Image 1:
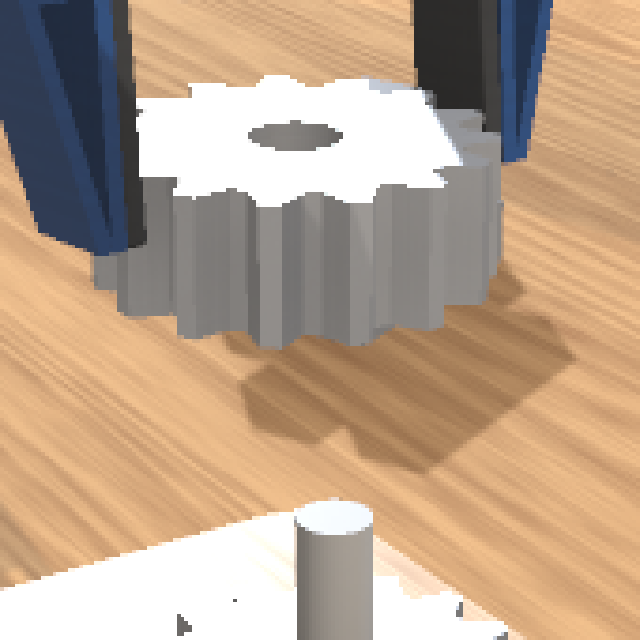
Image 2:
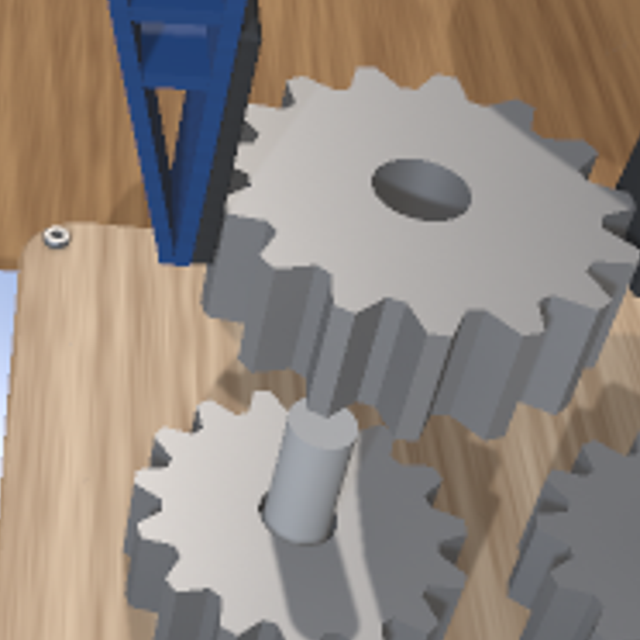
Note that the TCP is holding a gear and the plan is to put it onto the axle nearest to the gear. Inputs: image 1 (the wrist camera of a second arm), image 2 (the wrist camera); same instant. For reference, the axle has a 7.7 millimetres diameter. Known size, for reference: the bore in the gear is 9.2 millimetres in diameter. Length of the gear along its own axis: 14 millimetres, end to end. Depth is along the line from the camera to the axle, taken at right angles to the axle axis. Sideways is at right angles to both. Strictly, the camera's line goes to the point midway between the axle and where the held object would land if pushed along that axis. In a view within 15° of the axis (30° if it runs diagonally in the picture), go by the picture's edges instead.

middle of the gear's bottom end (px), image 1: (295, 271)
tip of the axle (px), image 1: (334, 516)
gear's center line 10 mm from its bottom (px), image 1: (295, 173)
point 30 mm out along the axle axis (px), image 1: (336, 232)
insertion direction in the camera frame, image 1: [-0.01, 0.94, 0.35]
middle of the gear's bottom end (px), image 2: (391, 292)
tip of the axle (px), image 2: (323, 422)
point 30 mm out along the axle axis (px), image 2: (377, 225)
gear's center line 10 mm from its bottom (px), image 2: (412, 218)
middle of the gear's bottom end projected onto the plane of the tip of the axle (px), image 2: (343, 454)
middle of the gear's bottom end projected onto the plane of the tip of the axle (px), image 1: (295, 504)

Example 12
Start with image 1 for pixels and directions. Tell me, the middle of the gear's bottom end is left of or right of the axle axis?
left

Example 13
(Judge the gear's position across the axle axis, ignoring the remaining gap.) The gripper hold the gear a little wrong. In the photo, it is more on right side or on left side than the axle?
Left side

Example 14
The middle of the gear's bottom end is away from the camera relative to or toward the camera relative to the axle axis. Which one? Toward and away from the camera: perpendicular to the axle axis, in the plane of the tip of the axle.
away

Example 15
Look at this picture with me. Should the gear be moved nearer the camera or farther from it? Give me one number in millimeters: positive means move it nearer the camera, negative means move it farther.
+3 mm
